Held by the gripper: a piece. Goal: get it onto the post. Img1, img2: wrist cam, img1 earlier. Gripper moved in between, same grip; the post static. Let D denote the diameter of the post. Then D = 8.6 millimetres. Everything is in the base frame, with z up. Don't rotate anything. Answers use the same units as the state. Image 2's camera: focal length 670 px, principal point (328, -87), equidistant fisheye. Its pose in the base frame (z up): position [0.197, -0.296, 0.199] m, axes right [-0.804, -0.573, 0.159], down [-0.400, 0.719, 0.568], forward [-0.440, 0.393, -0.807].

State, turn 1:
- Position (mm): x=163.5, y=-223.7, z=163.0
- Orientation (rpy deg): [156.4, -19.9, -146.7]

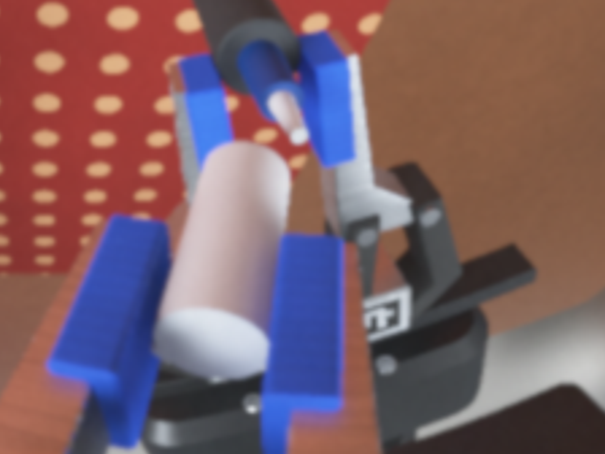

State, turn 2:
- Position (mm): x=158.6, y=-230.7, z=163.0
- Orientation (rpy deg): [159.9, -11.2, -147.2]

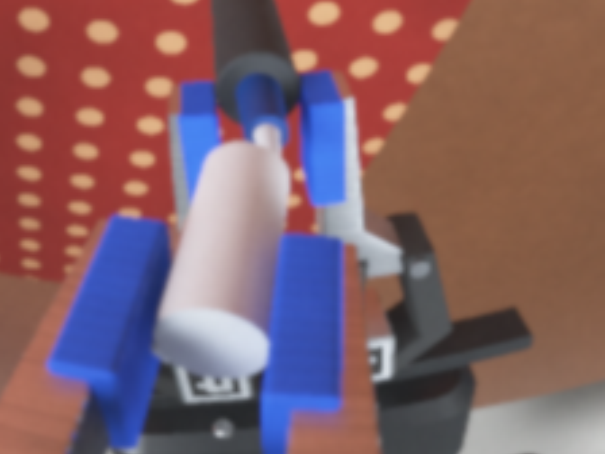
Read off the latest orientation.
[159.9, -11.2, -147.2]

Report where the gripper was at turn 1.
x=163.5, y=-223.7, z=163.0

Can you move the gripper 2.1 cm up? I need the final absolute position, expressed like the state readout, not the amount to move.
x=158.6, y=-230.7, z=184.0
